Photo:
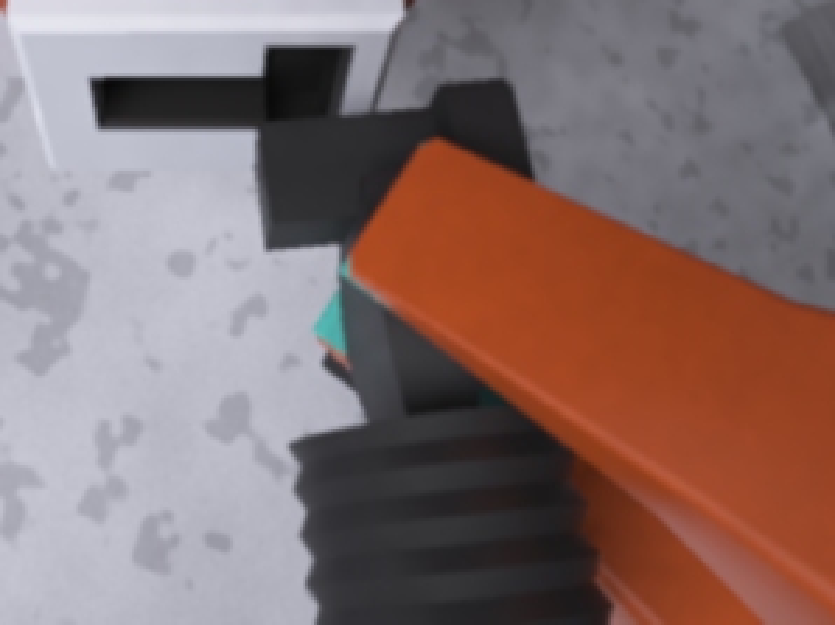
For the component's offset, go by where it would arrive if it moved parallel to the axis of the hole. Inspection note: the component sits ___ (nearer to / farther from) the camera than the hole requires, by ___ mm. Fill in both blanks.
Farther from, 1.8 mm
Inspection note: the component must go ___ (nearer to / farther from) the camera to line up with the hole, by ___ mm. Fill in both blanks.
Nearer to, 1.8 mm
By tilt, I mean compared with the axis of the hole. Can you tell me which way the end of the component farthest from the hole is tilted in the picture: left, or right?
Right
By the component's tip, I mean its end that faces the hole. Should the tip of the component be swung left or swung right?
It should be swung right.
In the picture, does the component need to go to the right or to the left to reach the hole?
It needs to go to the left.
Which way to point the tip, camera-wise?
Away from the camera.
